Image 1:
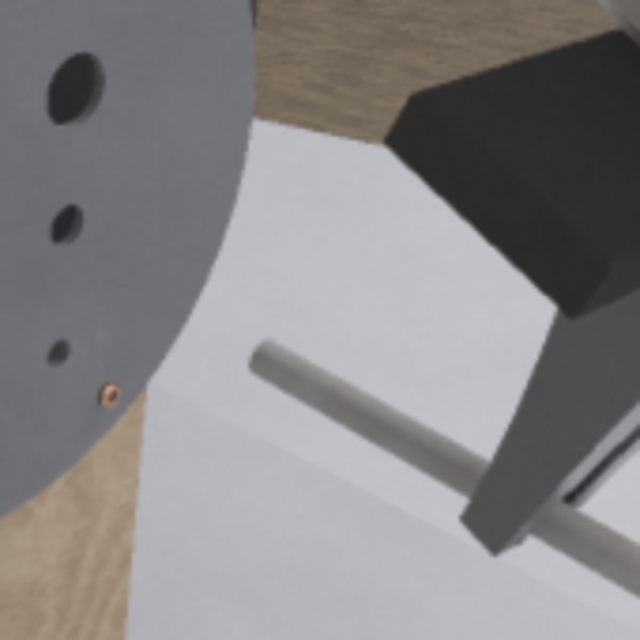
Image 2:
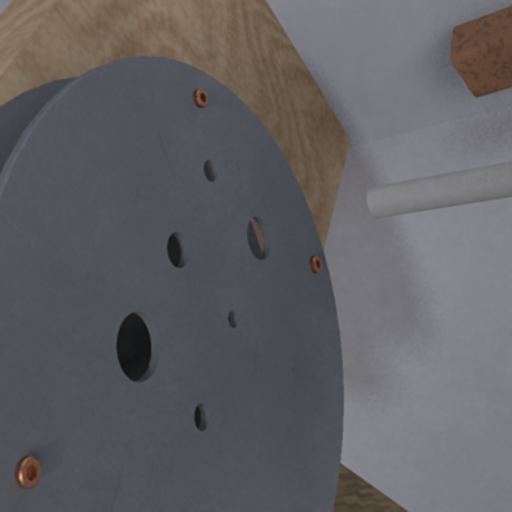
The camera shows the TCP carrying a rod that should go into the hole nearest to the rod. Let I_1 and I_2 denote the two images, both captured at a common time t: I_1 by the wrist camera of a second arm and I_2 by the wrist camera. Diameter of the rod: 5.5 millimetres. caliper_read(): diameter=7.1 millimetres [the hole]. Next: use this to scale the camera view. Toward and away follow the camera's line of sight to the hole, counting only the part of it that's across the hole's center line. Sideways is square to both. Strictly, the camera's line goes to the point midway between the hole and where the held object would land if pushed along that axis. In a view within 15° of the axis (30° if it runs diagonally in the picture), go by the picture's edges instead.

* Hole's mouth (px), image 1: (67, 226)
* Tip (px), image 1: (262, 357)
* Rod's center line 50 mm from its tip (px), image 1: (576, 535)
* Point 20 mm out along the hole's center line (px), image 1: (159, 272)
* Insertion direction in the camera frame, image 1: [-0.62, -0.31, 0.72]
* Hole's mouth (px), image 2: (178, 250)
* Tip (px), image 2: (373, 202)
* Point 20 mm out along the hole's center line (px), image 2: (264, 237)
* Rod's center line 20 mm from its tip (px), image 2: (491, 182)
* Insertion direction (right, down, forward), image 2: [-0.78, 0.23, 0.58]
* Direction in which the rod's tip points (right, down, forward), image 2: [-0.80, 0.25, 0.55]
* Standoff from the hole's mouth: 40.7 mm
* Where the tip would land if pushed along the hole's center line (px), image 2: (185, 232)
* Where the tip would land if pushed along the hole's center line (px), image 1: (64, 254)
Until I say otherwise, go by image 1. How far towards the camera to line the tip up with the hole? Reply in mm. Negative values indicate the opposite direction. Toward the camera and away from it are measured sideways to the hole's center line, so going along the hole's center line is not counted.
+2.5
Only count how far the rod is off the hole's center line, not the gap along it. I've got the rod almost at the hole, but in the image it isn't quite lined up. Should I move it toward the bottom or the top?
top
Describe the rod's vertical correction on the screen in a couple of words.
Move it up
